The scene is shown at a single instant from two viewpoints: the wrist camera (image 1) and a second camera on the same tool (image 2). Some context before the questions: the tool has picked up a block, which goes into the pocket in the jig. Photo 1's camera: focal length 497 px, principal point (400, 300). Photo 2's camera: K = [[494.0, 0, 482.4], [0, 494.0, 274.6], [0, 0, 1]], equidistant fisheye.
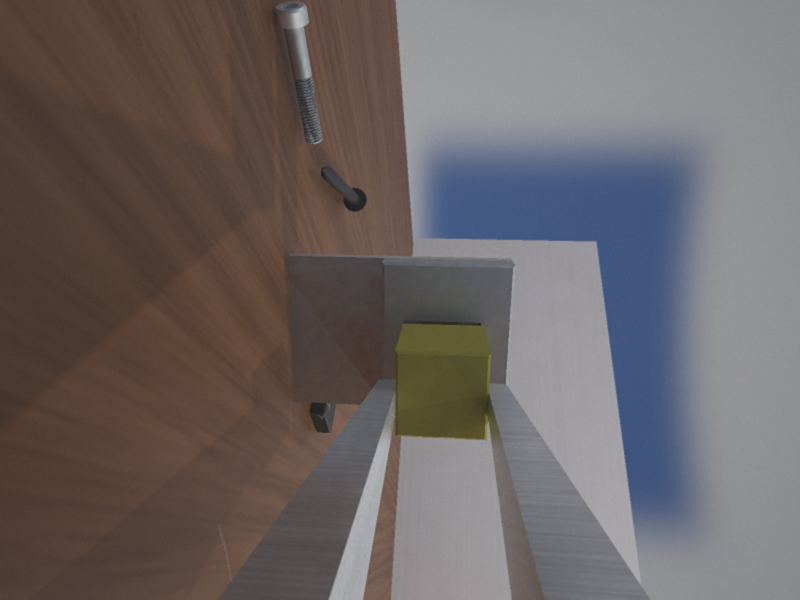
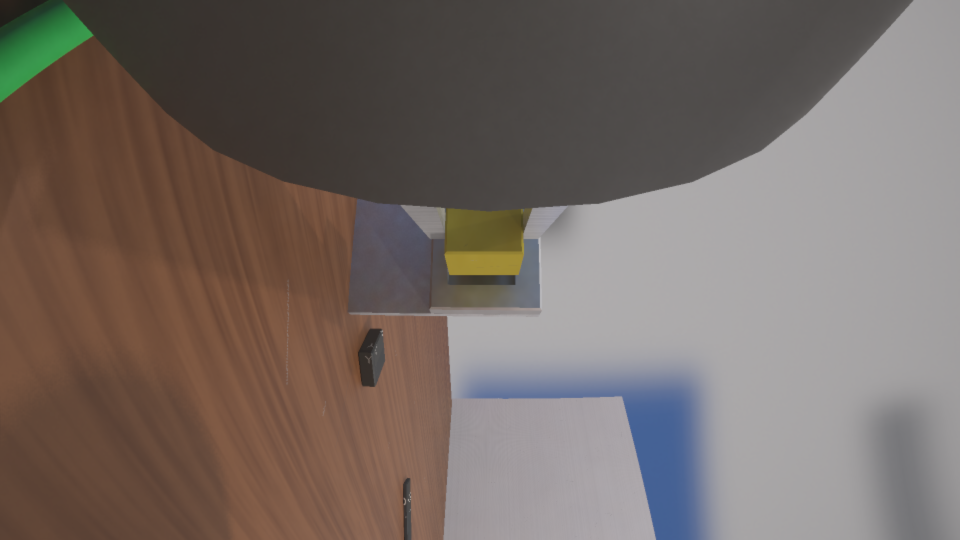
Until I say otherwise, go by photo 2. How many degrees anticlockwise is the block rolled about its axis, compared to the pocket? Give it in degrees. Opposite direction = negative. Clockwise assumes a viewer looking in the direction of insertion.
0
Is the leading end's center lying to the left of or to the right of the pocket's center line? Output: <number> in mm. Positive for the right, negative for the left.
0.8
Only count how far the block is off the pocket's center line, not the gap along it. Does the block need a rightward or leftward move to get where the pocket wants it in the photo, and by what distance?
Leftward, 0.8 mm
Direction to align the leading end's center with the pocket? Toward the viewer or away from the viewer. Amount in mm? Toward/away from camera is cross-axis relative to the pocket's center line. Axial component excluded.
1.4 mm toward
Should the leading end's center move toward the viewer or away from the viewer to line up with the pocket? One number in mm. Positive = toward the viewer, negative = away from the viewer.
1.4
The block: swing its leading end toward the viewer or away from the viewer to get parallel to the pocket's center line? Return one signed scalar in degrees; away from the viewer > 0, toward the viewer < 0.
0
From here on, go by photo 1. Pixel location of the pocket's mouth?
(440, 358)
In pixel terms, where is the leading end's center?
(442, 361)
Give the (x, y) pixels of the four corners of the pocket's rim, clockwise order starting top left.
(401, 320), (481, 322), (477, 396), (401, 392)
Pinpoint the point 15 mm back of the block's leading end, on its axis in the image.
(442, 381)
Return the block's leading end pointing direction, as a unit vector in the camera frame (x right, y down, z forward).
[0.09, -0.24, 0.97]
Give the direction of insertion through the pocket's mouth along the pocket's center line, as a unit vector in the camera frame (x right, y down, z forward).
[0.09, -0.24, 0.97]
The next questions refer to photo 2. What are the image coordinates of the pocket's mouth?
(481, 252)
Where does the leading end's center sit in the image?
(484, 243)
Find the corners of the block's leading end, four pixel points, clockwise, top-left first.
(452, 213), (515, 213), (516, 273), (451, 273)
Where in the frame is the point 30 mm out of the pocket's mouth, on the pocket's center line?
(481, 221)
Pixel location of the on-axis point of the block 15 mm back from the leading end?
(484, 227)
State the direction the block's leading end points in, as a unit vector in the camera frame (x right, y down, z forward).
[0.00, 0.26, 0.96]
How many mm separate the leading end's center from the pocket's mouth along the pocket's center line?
6.2 mm
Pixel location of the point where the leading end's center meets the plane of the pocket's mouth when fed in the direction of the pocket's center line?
(483, 248)
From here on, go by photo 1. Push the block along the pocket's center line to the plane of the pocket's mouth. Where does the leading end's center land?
(442, 354)
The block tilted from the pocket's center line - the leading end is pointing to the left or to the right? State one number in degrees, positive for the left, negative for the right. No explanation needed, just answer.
0
